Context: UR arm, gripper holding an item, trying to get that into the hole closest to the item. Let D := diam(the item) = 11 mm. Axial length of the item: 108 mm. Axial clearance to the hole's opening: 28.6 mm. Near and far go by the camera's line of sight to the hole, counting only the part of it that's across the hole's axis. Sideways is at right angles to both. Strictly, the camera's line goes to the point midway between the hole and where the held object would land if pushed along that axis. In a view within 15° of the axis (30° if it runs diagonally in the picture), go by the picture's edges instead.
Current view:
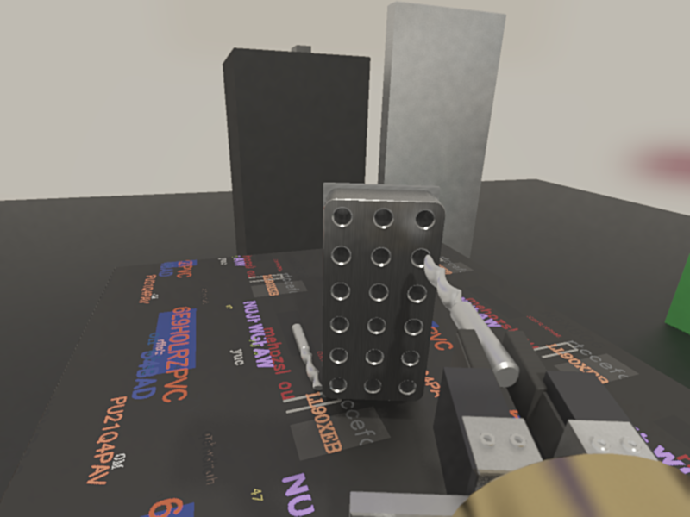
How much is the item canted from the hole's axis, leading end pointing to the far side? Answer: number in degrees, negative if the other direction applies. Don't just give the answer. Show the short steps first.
Leading end at (429,263)
50 mm back along its center line: (455,301)
If it were straight, that would be at (447,301)
The difference has a component of 3.3 px to the far side
At about 1.79 px/mm, that's 3.3 / 1.79 = 1.8 mm
Its rear end leans asin(1.8 / 50) = 2° that way, so its leading end points to the near side
Final answer: -2

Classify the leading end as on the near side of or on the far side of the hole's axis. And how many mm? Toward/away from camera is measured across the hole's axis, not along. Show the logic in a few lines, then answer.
Leading end at (429,263), hole at (420,257)
Gap along the axis ≈ 28.6 mm
Pushed straight in, it lands at (421,247)
Its miss has a component of 9.4 px to the near side
Scale that way ≈ 1.37 px/mm
Offset = 9.4 / 1.37 = 6.9 mm
Final answer: near side, 6.9 mm

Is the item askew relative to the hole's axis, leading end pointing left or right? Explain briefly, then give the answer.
Leading end at (429,263)
50 mm back along its center line: (455,301)
If it were straight, that would be at (447,301)
The difference has a component of 7.1 px right
At about 2.08 px/mm, that's 7.1 / 2.08 = 3.4 mm
Its rear end leans asin(3.4 / 50) = 4° that way, so its leading end points left
Final answer: left

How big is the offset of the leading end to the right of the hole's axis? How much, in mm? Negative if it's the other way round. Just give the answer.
3.3
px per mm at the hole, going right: 1.5
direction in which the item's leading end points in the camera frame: [-0.06, -0.37, 0.93]
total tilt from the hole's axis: 4 degrees
